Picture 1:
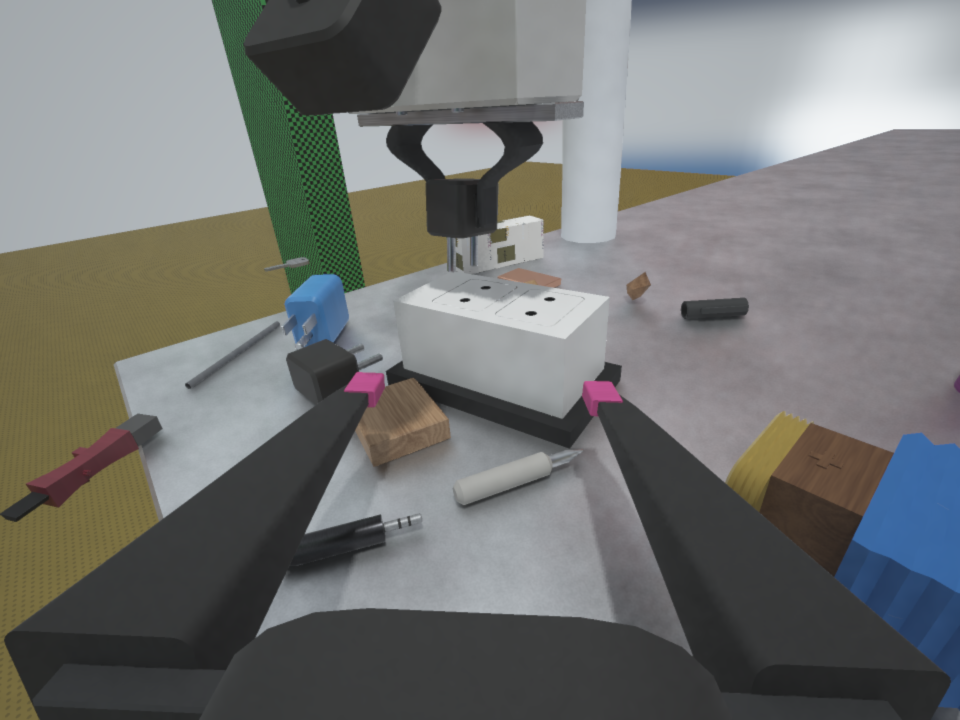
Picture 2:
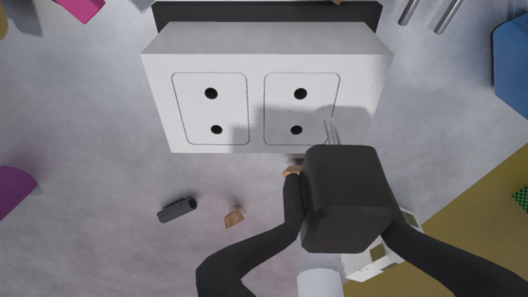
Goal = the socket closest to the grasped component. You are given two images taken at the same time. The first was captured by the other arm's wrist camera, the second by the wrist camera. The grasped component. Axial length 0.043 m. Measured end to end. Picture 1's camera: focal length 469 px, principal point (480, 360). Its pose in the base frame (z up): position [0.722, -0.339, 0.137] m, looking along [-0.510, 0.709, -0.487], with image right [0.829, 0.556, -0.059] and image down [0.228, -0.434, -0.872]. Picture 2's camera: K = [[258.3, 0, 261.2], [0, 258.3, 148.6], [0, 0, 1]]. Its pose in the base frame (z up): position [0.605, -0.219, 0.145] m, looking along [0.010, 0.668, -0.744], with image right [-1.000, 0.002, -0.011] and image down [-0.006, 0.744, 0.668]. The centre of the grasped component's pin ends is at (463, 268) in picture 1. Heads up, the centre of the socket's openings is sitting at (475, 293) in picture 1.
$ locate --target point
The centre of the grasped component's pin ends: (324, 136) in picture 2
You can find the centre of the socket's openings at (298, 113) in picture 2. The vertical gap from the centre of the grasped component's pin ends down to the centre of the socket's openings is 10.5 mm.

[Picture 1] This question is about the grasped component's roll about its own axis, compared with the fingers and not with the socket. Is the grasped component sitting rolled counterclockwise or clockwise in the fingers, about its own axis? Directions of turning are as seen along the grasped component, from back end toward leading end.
counterclockwise
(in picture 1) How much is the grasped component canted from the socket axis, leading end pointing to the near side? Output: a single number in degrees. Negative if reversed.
6.3
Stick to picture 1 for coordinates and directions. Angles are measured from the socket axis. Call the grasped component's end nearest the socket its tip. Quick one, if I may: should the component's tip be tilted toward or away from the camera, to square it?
Away
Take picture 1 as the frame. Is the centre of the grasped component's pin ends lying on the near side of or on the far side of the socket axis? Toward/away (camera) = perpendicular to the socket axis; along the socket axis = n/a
far side
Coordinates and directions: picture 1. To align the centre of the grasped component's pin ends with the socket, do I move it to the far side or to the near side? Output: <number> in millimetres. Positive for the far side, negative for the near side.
-9.8
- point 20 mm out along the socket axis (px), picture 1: (473, 255)
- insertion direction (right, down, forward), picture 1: [0.06, 0.87, 0.49]
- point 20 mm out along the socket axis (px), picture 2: (303, 142)
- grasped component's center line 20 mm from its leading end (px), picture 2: (332, 175)
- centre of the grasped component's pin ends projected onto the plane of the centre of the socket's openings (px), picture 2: (320, 121)
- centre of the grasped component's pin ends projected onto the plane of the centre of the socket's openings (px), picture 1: (464, 287)
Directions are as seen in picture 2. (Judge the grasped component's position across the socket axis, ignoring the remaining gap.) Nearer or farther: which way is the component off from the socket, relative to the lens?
Farther
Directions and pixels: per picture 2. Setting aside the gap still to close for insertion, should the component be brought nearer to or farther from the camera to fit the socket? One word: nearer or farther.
nearer
